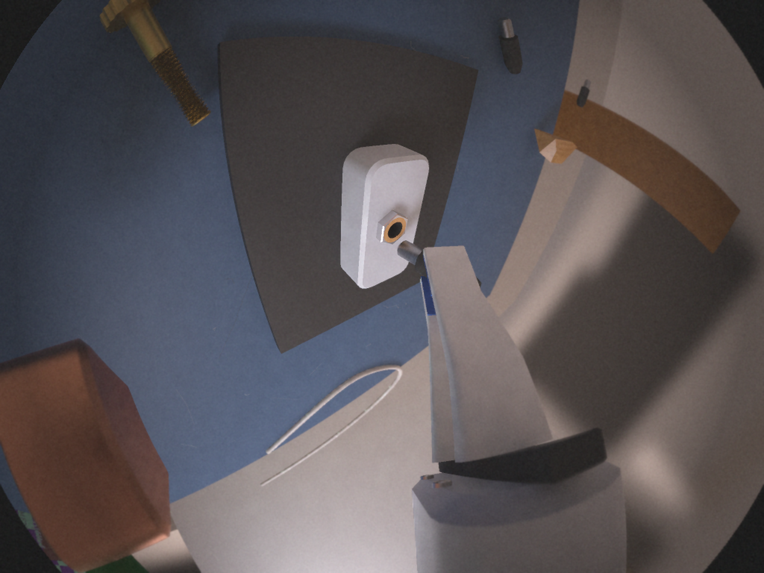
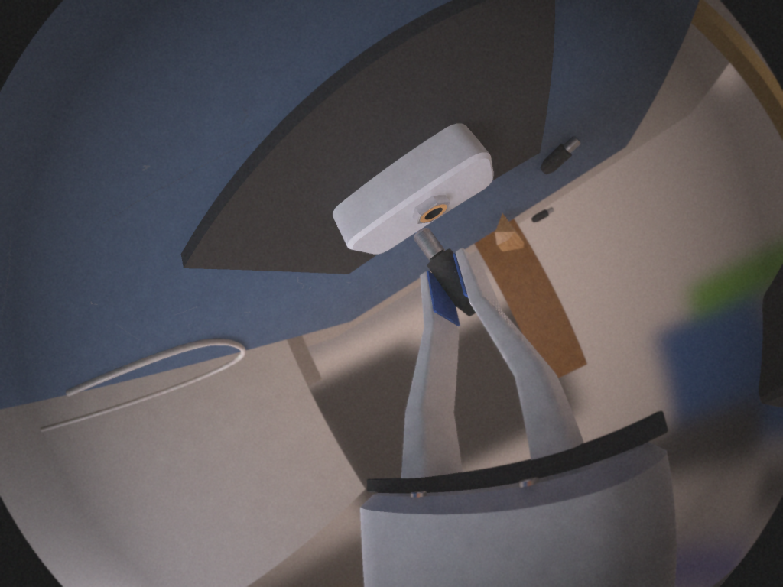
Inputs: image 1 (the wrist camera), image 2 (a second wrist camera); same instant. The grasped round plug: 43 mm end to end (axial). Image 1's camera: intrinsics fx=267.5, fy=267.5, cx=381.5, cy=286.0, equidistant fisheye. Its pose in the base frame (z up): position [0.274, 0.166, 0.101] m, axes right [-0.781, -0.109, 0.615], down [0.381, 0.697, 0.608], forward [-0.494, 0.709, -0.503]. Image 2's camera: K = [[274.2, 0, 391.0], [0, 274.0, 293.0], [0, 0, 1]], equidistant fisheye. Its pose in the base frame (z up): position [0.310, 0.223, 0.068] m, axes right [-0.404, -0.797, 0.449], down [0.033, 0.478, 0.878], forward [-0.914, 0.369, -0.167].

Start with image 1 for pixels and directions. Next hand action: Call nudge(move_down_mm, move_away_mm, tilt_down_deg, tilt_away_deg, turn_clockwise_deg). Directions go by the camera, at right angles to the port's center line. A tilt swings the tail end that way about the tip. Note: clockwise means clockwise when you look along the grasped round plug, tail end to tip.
nudge(-4.6, -9.6, 8, -1, 0)
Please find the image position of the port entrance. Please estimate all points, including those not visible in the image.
(395, 230)
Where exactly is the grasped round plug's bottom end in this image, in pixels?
(401, 247)
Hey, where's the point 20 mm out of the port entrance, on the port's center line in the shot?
(425, 253)
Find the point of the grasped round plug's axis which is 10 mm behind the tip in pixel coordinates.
(416, 256)
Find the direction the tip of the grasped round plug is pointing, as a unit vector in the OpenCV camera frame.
[-0.70, -0.49, 0.52]
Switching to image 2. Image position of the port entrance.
(433, 213)
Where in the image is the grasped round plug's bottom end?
(419, 231)
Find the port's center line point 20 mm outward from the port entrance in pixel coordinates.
(457, 253)
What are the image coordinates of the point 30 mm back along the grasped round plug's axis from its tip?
(460, 287)
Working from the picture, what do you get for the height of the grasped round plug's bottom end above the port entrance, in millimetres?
2.2 mm
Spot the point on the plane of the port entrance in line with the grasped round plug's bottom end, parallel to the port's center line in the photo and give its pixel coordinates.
(417, 227)
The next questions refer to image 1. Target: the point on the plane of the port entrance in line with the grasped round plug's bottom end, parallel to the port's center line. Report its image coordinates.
(398, 244)
